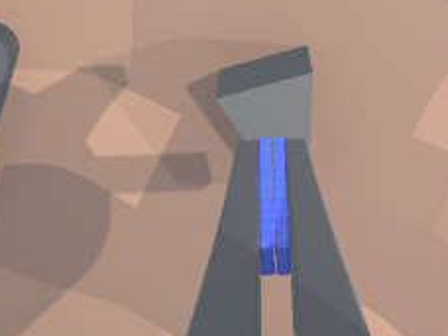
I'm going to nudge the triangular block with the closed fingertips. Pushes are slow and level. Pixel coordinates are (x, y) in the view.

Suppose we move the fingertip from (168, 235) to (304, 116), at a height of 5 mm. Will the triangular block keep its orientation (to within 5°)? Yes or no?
No
